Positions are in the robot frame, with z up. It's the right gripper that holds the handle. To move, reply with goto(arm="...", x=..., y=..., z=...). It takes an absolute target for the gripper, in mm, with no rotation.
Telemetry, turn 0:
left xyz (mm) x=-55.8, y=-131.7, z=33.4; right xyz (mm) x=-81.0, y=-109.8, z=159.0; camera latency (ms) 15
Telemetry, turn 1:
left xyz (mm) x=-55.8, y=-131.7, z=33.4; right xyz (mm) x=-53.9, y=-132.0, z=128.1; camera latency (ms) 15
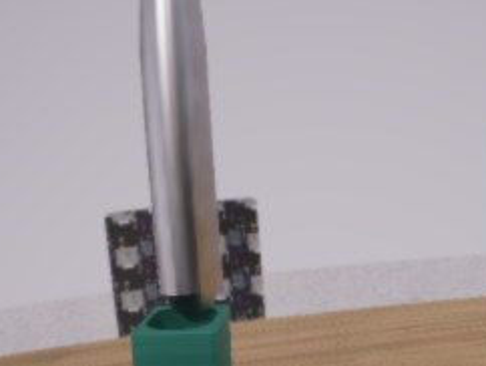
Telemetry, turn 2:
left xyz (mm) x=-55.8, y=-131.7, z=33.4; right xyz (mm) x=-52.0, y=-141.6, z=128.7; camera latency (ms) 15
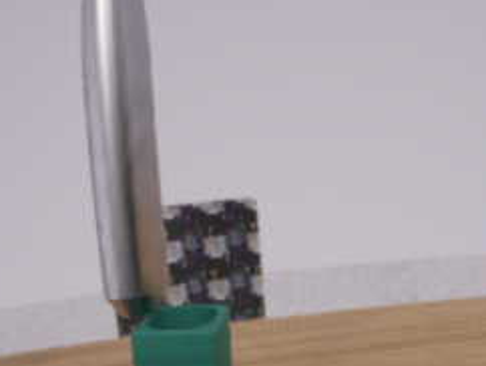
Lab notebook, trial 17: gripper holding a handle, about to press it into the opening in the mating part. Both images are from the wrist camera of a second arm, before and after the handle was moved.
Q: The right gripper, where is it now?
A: x=-52.0, y=-141.6, z=128.7
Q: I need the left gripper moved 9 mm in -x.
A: goto(arm="left", x=-64.8, y=-131.7, z=33.4)
